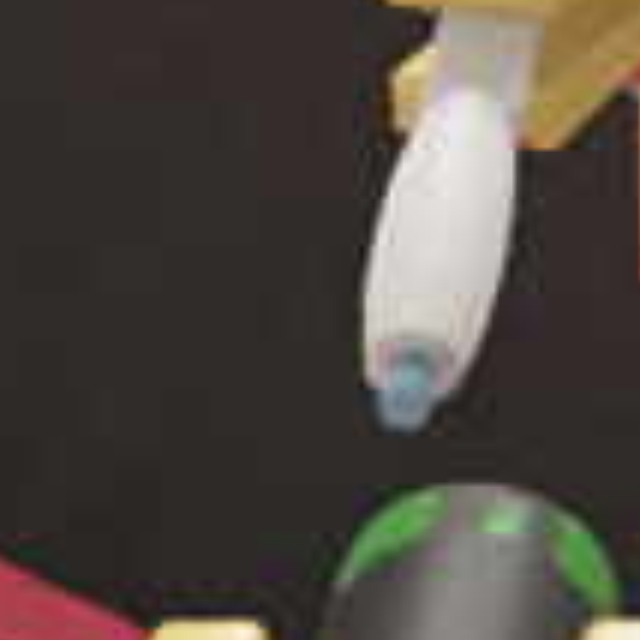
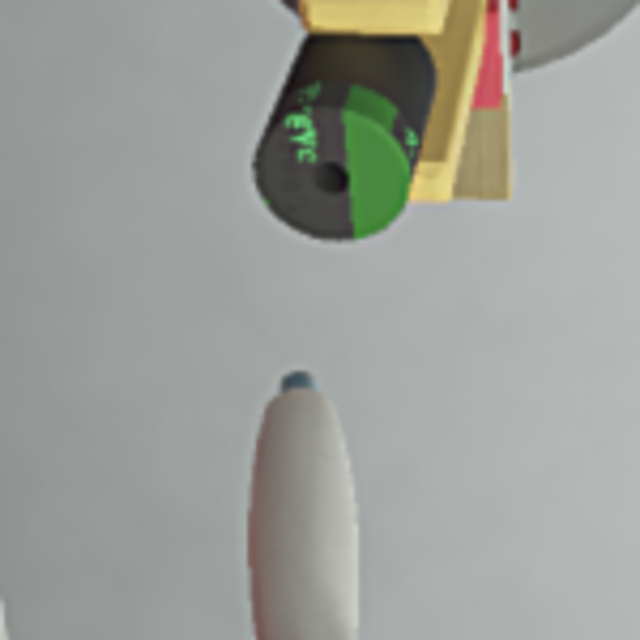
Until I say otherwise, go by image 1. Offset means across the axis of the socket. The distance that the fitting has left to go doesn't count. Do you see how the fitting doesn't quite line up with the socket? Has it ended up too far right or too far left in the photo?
It's ended up too far left.
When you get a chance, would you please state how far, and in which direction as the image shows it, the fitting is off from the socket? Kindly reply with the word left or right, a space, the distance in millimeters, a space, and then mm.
left 9 mm
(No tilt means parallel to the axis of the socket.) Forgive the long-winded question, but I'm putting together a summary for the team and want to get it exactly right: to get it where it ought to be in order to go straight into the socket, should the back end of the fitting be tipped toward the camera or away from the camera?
Away
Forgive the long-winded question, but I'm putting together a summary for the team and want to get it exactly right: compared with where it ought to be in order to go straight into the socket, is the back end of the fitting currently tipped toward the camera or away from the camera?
Toward
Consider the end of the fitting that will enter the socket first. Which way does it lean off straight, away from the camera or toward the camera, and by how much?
Away from the camera, 11°
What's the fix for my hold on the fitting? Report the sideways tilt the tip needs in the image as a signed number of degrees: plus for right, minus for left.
-4°
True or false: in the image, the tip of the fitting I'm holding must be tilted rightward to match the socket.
False
